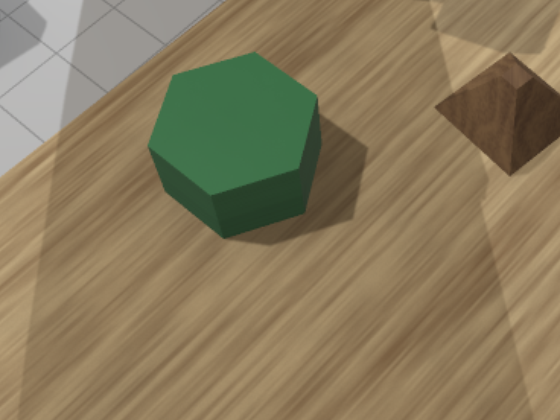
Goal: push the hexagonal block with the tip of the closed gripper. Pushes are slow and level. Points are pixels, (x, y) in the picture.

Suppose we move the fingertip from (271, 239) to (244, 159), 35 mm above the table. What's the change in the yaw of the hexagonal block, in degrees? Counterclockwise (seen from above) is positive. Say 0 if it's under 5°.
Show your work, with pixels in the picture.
In the picture, it goes mostly up.
The center of mass is at (239, 144). Projected to the push's height, it's at (236, 130).
The push's line passes through the center of mass.
Pushing up, through the center of mass, slides it with almost no turn.
Answer: 0
